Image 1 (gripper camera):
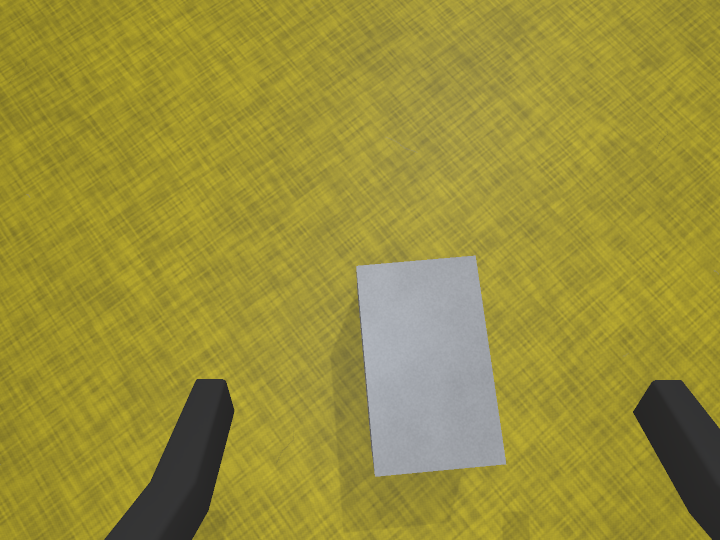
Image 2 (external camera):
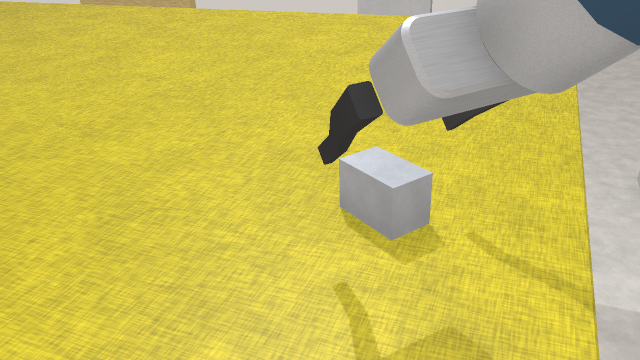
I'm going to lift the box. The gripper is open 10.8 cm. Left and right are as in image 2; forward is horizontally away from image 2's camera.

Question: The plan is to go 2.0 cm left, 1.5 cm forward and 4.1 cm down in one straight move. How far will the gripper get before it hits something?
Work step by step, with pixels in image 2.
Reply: Path of the gripper's tip: (390, 137) to (362, 176)
Height above the table: 7.5 cm to 3.4 cm
Nothing is in the way.
Answer: All the way
